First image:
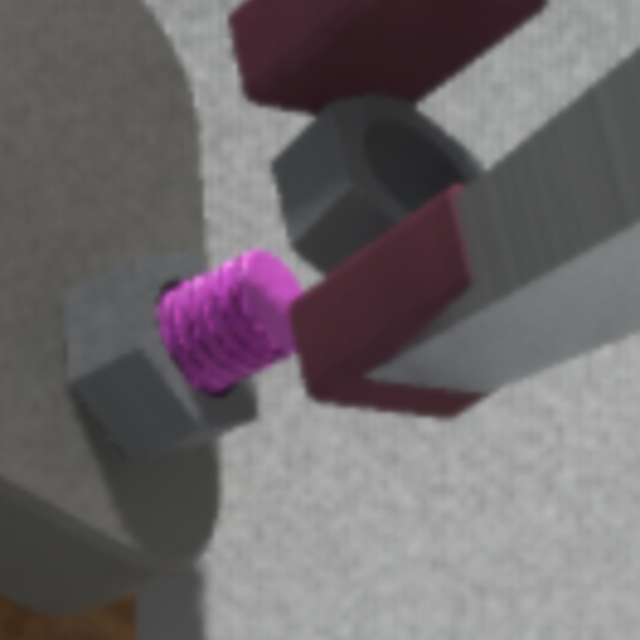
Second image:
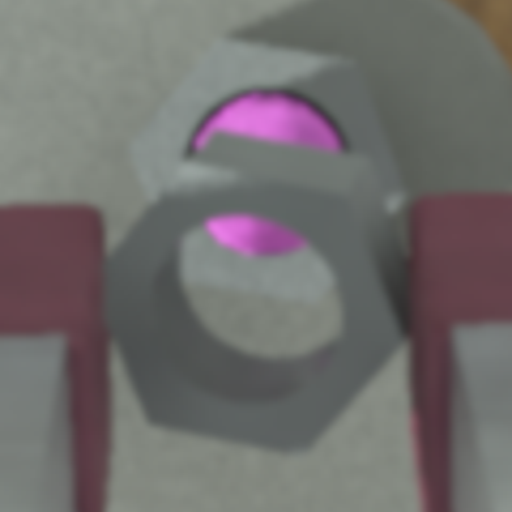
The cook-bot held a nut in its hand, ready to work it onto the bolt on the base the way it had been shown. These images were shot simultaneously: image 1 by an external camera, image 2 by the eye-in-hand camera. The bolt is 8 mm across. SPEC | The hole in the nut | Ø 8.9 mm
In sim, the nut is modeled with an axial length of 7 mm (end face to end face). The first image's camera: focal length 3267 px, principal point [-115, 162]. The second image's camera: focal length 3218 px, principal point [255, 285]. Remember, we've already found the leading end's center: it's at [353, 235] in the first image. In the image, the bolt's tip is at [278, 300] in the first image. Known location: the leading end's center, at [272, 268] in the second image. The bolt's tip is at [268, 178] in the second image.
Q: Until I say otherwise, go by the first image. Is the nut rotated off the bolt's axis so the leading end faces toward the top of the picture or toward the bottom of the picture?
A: Down

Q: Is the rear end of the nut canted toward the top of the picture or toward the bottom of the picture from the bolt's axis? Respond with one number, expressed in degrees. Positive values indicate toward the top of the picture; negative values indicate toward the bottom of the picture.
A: 16

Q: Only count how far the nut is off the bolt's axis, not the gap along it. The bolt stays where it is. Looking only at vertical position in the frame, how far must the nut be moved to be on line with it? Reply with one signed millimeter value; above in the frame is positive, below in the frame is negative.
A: -1.7 mm

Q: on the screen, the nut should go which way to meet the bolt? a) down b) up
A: a

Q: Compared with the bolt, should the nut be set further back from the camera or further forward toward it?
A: Further back

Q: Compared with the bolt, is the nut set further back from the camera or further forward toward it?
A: Further forward

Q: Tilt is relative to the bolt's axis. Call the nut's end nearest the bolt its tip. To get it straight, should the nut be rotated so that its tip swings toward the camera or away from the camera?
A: Toward the camera

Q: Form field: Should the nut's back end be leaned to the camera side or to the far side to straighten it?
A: The back end should be leaned 6° to the far side.

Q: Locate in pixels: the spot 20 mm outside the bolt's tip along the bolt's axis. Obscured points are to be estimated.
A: [522, 184]

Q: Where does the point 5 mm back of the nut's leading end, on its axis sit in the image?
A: [400, 189]

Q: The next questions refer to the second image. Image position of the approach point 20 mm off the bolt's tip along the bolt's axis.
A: [271, 202]

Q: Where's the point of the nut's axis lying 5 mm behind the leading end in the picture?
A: [252, 300]

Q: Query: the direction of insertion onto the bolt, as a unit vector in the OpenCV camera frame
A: [0.00, -0.08, 1.00]

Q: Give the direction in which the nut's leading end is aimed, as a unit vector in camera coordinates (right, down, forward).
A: [0.19, -0.29, 0.94]

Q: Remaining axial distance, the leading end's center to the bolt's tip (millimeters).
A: 9.1 mm

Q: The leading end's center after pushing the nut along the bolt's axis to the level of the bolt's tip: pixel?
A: [270, 254]

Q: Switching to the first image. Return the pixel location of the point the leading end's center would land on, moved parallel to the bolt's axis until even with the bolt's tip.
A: [245, 287]

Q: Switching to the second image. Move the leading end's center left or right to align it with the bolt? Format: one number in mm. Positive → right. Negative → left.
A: -0.1
